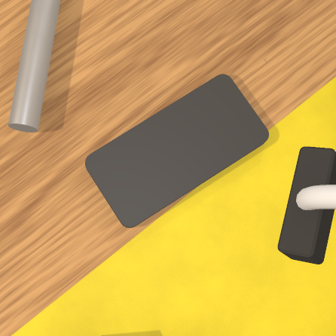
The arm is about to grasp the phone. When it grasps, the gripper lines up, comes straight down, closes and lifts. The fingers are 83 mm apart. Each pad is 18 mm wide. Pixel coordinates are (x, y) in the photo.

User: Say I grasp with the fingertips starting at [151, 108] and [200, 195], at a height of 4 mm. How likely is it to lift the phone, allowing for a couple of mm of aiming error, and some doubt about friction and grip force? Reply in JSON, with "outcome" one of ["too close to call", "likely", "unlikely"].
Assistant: {"outcome": "likely"}
